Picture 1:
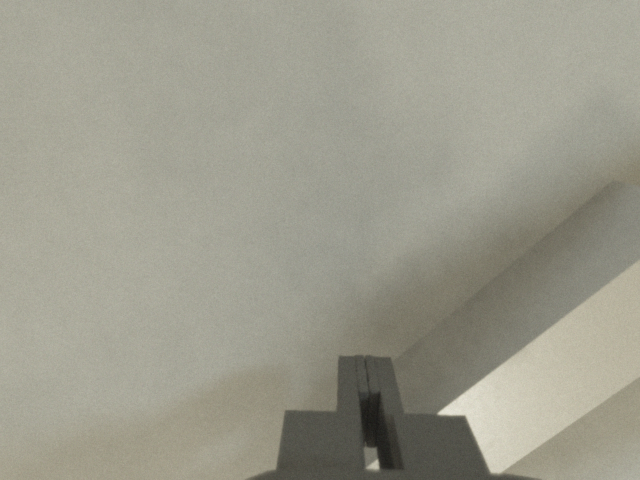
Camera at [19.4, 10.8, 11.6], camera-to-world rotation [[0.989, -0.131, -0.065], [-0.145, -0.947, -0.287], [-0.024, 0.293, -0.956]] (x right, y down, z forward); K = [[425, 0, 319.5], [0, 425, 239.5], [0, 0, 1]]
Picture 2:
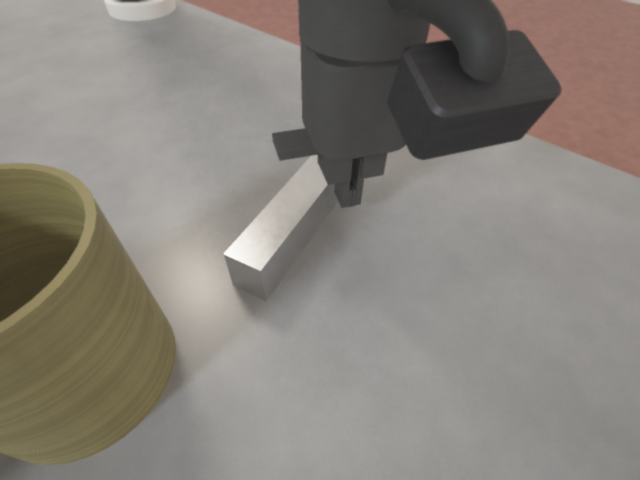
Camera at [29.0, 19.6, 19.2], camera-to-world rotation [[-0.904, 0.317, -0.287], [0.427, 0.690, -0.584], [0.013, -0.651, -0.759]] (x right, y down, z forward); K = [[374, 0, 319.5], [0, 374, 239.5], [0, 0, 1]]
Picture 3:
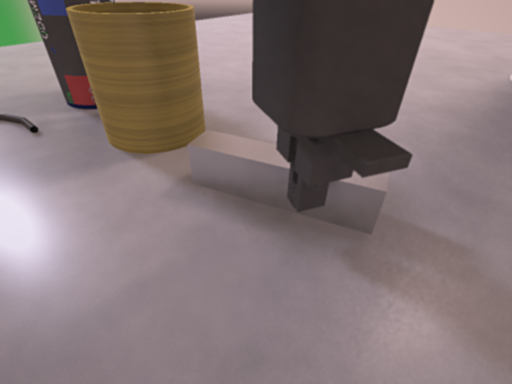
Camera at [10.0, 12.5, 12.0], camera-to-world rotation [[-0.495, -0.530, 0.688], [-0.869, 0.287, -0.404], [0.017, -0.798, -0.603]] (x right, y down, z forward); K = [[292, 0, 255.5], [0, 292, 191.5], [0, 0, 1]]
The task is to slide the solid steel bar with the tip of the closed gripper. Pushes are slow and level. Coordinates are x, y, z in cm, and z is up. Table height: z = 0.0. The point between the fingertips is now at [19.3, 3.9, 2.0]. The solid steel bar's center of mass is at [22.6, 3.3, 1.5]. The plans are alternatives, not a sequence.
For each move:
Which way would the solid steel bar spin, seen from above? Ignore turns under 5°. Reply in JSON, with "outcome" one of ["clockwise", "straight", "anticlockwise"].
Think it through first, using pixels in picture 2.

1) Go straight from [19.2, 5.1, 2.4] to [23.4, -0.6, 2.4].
Center of mass: [298, 212]
Path: [358, 204] to [265, 170]
Looking along the push, its line passes 1.7 cm right of the center of mass.
Pushing on the right turns it counterclockwise.
Answer: {"outcome": "anticlockwise"}

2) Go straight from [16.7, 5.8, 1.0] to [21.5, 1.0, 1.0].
Center of mass: [298, 212]
Path: [393, 216] to [299, 193]
Looking along the push, its line passes 2.4 cm right of the center of mass.
Pushing on the right turns it counterclockwise.
Answer: {"outcome": "anticlockwise"}

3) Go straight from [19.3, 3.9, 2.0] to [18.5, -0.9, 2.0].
Center of mass: [298, 212]
Path: [347, 199] to [326, 155]
Looking along the push, its line passes 3.3 cm right of the center of mass.
Pushing on the right turns it counterclockwise.
Answer: {"outcome": "anticlockwise"}
